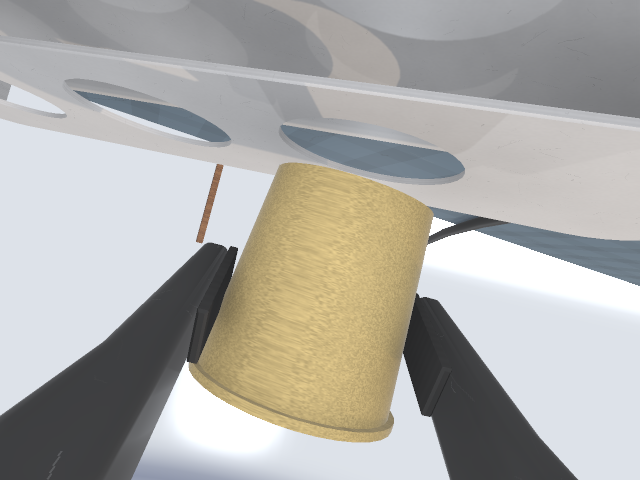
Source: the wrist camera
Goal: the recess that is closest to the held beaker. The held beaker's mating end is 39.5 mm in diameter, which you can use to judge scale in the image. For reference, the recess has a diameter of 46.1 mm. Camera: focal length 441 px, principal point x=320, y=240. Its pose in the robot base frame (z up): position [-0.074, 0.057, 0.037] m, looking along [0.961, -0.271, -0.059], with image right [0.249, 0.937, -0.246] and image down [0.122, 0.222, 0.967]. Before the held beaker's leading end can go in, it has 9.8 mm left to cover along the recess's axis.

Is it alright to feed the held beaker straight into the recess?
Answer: No. Swing the held beaker's rear end 4° right, pivoting on its leading end. Then slide it straight in.

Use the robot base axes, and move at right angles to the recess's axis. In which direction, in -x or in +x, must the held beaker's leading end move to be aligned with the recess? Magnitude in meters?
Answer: -x, 0.0003 m

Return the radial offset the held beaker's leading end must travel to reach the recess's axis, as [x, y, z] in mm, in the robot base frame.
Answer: [-0.3, 1.4, 0.0]

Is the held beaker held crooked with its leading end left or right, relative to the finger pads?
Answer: right

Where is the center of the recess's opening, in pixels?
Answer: x=369, y=156

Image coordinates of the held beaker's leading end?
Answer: x=354, y=193

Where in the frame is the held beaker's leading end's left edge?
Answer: x=279, y=170

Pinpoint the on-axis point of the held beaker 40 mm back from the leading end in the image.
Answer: x=304, y=350

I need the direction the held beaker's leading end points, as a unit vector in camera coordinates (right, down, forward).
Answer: [0.31, -0.95, 0.06]

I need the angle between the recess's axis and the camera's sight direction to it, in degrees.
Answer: 75°

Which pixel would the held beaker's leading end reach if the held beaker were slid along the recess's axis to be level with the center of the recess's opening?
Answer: x=364, y=155

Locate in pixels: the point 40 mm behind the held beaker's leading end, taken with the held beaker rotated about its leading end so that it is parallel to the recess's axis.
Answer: x=314, y=353
